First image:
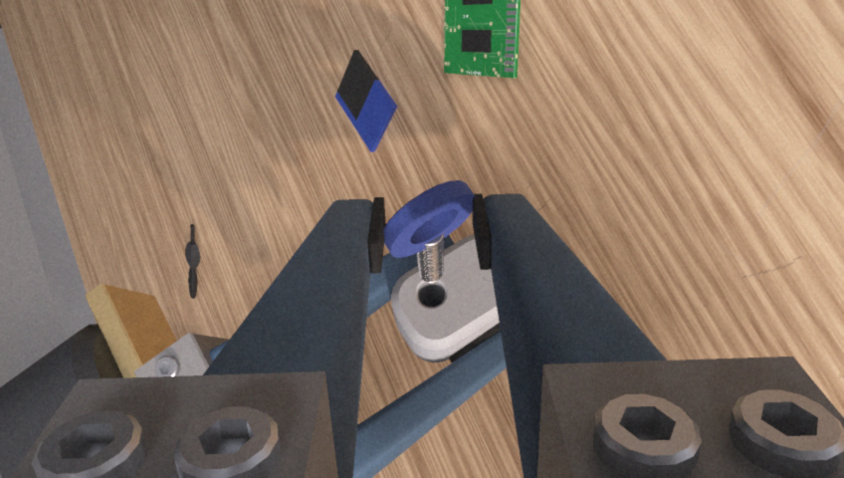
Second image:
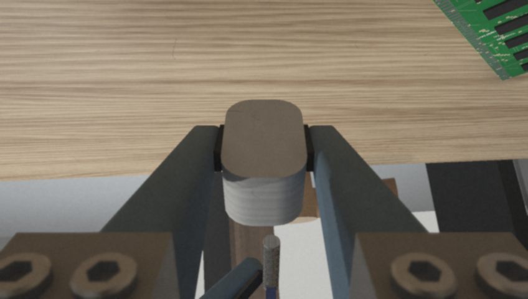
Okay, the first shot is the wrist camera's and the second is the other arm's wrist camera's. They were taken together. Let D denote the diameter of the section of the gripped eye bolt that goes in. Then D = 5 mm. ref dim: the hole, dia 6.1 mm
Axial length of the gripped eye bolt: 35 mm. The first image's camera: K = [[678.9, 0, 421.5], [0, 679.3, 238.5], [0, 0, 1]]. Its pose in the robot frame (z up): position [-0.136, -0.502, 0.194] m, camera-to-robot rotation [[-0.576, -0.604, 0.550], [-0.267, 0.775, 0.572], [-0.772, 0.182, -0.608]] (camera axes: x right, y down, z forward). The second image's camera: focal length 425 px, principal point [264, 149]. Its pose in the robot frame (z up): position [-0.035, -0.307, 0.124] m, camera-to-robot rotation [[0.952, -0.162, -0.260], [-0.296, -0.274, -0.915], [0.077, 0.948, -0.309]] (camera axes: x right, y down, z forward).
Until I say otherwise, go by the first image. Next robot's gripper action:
It's lined up and straight, so slide it straight in.
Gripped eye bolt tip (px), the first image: [430, 271]
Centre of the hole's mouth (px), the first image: [431, 293]
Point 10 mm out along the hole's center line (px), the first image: [430, 279]
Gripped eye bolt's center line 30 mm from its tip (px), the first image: [428, 212]
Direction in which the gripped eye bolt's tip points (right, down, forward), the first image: [0.02, 0.35, 0.94]
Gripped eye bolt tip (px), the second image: [271, 241]
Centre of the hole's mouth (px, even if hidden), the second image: [272, 202]
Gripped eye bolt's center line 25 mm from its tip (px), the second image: [270, 290]
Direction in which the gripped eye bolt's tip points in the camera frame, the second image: [0.00, -0.76, -0.65]
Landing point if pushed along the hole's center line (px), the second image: [272, 202]
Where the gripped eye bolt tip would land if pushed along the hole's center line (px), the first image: [431, 293]
